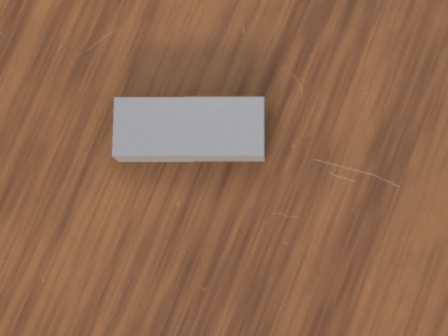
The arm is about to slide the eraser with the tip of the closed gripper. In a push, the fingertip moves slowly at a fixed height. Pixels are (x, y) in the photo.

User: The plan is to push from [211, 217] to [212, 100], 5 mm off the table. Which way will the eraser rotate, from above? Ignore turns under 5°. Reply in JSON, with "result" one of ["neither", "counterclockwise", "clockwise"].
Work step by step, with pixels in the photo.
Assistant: In the photo, it goes mostly up.
The center of mass is at [190, 129].
The push's line passes right of the center of mass.
Pushing up, right of the center of mass, turns it counterclockwise.
Answer: {"result": "counterclockwise"}
